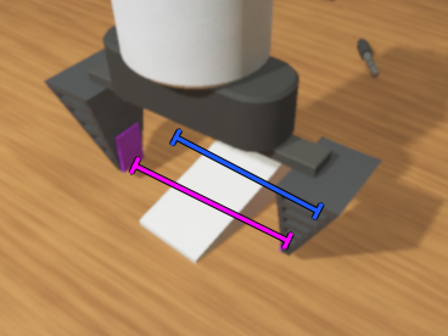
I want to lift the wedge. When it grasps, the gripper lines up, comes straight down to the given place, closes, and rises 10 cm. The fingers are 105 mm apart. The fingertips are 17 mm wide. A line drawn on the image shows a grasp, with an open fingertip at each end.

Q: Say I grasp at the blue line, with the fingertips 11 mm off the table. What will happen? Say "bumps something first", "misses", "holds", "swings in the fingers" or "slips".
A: holds
